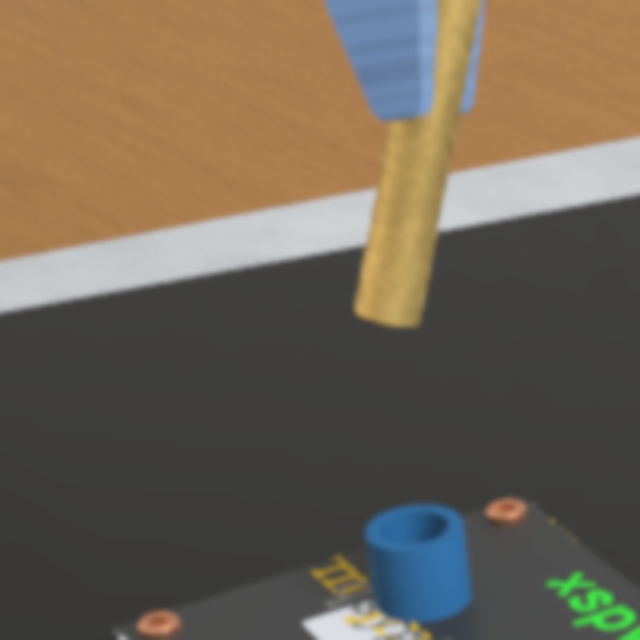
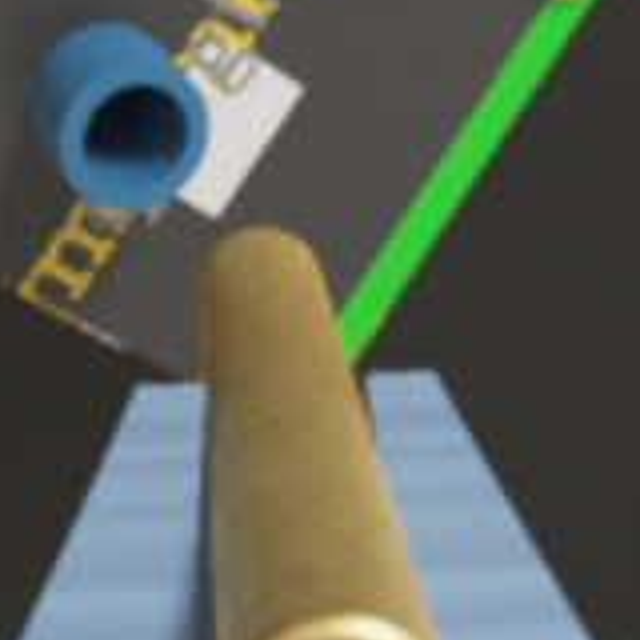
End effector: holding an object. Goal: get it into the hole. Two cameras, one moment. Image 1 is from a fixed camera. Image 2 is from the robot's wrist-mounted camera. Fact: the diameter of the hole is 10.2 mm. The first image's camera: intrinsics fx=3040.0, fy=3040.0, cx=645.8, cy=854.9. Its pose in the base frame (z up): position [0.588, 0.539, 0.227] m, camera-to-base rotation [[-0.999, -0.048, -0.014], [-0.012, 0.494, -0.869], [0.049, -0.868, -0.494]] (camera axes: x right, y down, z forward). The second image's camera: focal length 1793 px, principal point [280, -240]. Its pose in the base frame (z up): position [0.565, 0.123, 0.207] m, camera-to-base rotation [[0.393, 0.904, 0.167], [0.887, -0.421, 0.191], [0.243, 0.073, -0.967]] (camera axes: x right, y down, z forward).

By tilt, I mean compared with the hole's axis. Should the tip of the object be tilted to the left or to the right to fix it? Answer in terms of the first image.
The tip should be tilted to the right.

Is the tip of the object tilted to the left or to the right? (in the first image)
The tip is tilted to the left.

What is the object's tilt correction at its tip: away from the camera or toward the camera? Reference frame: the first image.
The tip needs 9° away from the camera.

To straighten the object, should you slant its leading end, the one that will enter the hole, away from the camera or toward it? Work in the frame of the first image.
away

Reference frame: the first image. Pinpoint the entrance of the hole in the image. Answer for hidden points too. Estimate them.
[414, 527]

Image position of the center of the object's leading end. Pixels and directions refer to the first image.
[386, 319]

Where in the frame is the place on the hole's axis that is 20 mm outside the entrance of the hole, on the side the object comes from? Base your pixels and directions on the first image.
[398, 403]

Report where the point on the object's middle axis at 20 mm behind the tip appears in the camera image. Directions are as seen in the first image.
[413, 178]

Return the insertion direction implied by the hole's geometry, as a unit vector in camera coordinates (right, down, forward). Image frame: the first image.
[0.07, 0.83, 0.55]

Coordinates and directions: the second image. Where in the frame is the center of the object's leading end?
[260, 288]

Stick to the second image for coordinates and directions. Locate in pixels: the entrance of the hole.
[136, 136]

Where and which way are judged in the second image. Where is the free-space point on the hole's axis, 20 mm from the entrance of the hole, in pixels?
[204, 221]

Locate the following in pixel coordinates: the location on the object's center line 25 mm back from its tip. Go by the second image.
[280, 398]

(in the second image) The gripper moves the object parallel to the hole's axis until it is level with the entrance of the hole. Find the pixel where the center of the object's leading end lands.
[137, 136]

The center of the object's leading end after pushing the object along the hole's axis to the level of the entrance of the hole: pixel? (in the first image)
[414, 528]

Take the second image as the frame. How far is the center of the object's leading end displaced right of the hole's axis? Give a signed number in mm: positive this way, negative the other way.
0.1

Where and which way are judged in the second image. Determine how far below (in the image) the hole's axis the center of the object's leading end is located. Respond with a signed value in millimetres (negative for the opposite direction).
0.0
